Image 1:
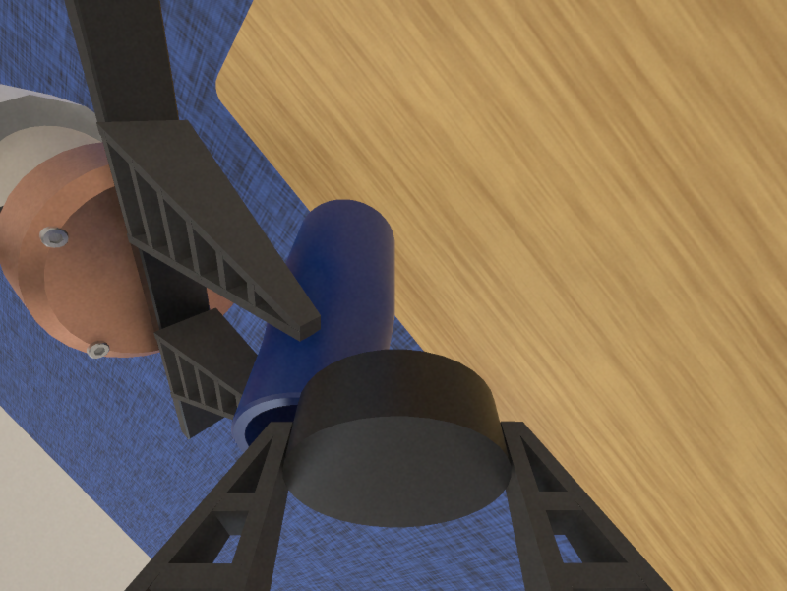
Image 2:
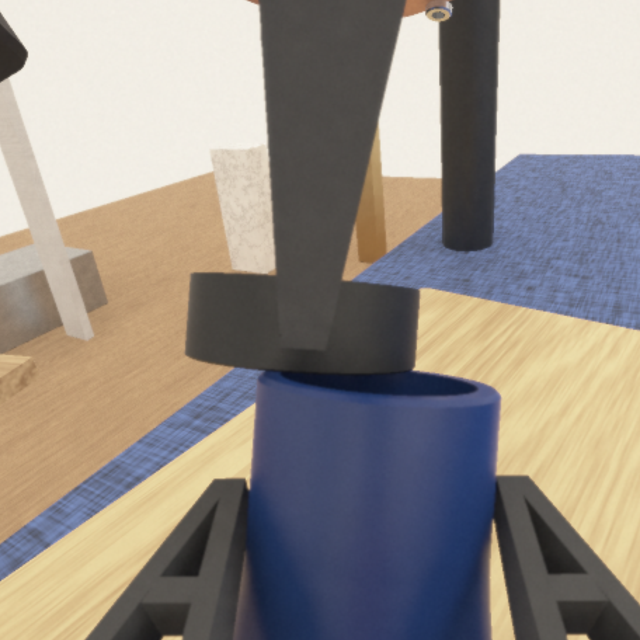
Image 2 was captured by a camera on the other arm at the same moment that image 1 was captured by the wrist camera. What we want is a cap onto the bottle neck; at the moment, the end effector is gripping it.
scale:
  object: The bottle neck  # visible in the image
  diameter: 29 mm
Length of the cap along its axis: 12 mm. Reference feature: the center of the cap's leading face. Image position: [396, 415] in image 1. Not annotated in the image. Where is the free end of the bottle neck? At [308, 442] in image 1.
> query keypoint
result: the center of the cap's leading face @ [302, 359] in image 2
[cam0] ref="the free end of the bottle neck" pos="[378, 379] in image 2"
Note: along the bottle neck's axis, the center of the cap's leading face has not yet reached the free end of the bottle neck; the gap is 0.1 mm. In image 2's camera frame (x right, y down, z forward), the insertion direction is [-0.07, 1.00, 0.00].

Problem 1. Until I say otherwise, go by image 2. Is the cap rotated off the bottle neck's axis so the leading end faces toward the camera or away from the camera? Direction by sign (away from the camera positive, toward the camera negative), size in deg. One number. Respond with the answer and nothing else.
0
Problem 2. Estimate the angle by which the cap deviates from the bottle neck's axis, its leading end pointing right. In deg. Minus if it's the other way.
0
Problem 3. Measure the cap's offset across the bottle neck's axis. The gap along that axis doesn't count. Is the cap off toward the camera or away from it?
away
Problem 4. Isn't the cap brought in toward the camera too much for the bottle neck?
No
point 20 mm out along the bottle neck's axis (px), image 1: [284, 568]
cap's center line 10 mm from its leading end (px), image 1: [396, 472]
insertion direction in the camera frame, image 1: [0.00, -0.62, 0.79]
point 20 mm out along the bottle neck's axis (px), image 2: [389, 214]
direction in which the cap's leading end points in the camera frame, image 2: [-0.07, 1.00, 0.00]
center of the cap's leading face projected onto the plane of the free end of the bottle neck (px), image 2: [302, 360]
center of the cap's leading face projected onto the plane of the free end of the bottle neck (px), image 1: [396, 414]
